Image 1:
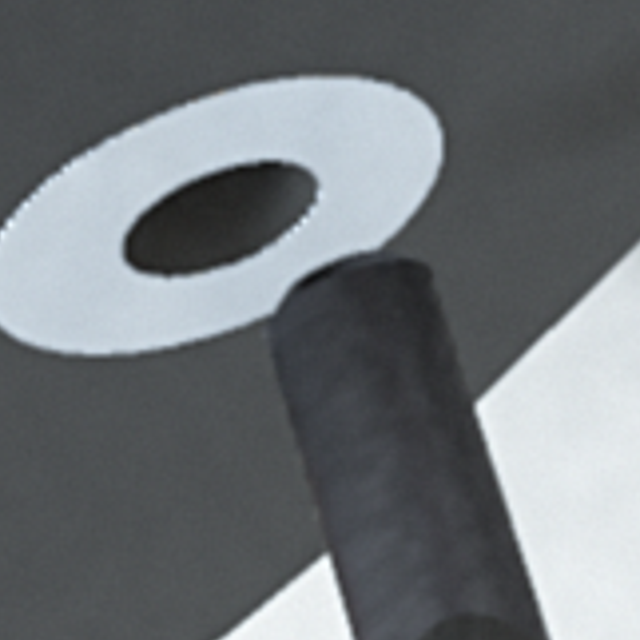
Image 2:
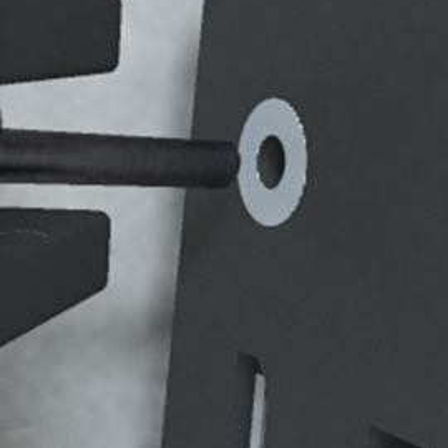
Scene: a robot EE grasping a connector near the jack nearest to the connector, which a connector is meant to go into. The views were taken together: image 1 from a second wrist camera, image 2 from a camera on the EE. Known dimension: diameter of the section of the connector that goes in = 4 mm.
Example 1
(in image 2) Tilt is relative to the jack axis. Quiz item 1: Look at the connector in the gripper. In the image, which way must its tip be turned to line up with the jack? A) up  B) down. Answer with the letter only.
A
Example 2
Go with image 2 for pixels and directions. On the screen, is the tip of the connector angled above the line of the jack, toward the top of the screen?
No
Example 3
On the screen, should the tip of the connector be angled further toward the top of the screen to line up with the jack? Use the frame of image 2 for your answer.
Yes
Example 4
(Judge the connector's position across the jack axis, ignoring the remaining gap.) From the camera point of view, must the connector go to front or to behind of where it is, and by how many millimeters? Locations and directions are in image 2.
To front, 2.5 mm
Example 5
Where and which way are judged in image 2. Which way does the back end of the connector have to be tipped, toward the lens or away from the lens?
Toward the lens
